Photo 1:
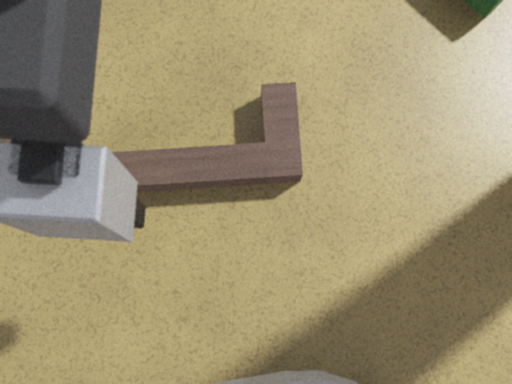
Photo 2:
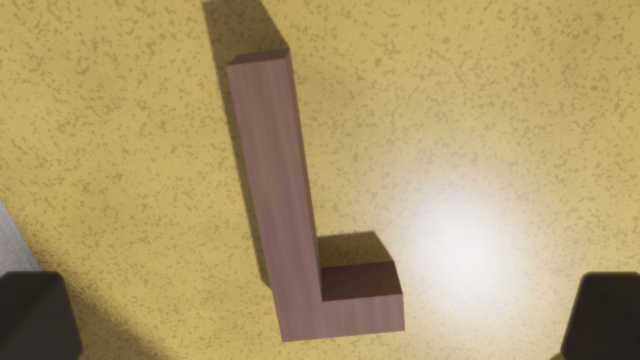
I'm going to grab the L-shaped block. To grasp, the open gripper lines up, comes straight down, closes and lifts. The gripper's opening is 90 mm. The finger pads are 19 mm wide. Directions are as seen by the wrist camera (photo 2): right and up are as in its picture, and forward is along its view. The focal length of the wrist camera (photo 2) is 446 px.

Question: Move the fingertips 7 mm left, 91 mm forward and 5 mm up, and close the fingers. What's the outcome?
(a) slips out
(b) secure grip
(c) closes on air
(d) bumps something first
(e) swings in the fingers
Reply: b

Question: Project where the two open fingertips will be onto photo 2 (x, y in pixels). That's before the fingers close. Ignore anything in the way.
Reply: [185, 229] and [418, 230]
